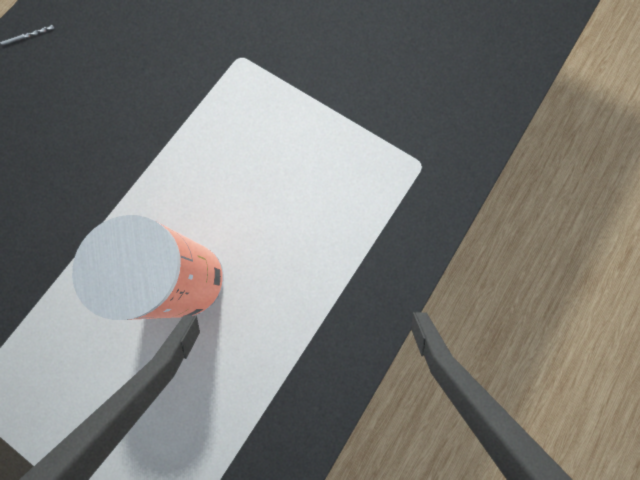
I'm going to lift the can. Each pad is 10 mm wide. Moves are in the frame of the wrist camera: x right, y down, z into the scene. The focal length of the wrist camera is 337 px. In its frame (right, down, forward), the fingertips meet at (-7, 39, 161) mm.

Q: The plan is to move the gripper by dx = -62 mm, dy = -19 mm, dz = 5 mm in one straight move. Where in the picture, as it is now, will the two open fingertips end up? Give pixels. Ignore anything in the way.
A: (76, 282) and (282, 279)

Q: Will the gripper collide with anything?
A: No.
